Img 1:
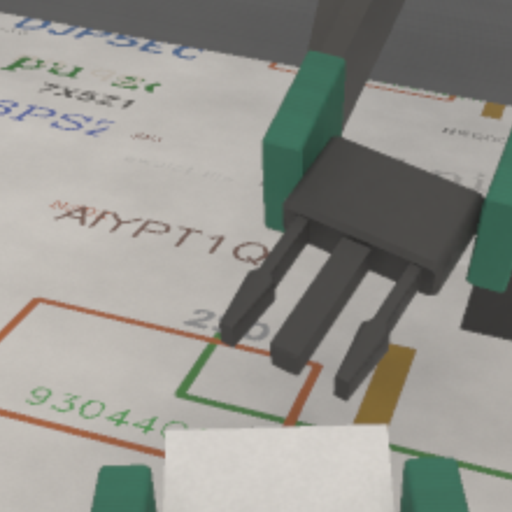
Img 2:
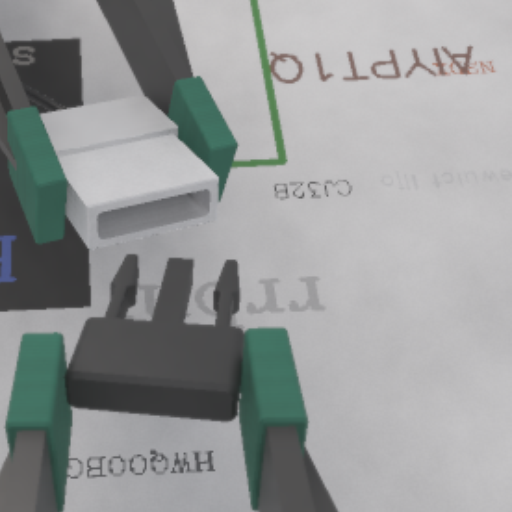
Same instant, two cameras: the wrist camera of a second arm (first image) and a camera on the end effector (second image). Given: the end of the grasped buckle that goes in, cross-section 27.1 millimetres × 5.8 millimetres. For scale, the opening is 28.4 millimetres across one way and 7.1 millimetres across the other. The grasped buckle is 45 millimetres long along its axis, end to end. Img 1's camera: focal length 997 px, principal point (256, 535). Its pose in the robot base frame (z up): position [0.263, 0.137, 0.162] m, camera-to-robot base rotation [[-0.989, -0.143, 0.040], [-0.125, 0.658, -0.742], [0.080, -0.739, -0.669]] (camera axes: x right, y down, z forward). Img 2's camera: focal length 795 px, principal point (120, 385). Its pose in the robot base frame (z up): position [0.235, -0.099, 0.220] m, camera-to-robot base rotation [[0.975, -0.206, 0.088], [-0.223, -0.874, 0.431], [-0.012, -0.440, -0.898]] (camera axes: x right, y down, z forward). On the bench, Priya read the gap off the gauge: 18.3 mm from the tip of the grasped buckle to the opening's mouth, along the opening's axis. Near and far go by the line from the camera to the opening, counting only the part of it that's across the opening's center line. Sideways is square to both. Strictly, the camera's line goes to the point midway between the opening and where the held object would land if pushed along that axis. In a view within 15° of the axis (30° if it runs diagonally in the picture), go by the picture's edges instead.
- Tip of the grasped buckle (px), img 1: (283, 361)
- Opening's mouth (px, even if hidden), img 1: (276, 445)
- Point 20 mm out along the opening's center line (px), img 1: (274, 339)
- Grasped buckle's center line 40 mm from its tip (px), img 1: (395, 196)
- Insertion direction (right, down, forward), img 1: [0.01, 0.90, -0.44]
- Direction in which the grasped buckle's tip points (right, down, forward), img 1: [-0.51, 0.79, -0.33]
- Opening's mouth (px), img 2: (154, 214)
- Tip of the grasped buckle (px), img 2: (181, 268)
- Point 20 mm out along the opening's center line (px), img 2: (190, 256)
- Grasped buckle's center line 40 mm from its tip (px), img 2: (153, 382)
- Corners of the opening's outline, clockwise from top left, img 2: (96, 213), (210, 188), (209, 215), (98, 240)
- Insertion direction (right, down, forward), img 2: [-0.35, -0.61, 0.71]
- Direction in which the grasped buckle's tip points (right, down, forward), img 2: [0.18, -0.63, 0.76]
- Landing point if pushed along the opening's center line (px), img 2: (149, 229)
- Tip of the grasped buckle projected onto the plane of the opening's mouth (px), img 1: (285, 458)
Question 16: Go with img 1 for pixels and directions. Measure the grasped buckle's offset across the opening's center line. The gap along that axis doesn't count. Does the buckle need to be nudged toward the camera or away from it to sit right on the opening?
Toward it
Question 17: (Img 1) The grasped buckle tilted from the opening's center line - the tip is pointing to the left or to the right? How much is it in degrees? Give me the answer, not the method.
Left, 31 deg
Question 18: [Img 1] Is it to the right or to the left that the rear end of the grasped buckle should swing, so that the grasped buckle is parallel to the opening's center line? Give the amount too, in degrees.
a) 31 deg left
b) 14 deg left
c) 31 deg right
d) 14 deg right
a
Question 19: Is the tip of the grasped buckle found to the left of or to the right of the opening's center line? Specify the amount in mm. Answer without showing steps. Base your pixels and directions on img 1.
Right, 1.3 mm
